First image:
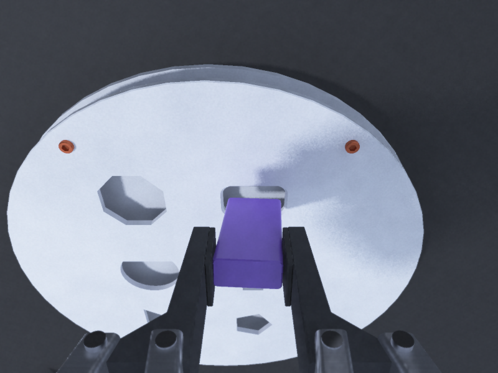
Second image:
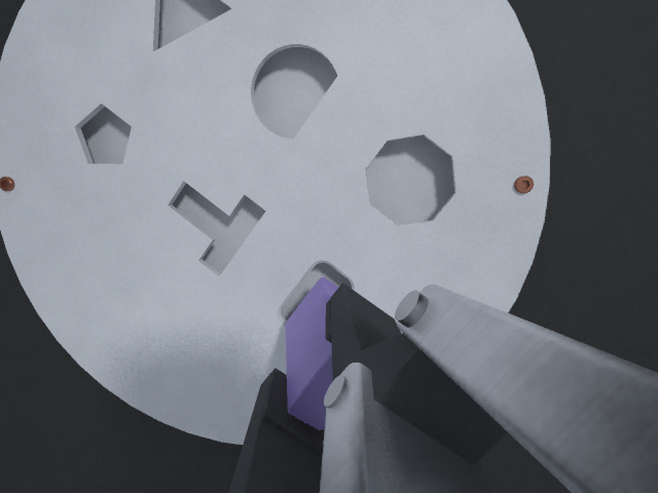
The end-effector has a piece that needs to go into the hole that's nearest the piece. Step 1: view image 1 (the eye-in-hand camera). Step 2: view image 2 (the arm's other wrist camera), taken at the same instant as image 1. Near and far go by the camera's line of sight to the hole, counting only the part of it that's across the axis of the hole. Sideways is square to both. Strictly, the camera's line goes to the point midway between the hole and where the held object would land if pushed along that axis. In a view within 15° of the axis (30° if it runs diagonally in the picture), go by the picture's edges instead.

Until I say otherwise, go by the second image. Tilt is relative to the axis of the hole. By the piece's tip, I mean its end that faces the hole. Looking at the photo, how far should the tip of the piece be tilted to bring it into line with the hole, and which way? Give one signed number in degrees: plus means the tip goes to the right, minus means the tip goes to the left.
16°

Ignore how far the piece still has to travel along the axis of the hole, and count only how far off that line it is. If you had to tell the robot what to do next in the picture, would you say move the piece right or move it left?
I'd say move it left.

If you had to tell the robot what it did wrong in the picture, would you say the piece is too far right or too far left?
I'd say it's too far right.

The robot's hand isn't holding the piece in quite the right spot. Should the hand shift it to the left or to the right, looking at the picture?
It should shift it to the left.
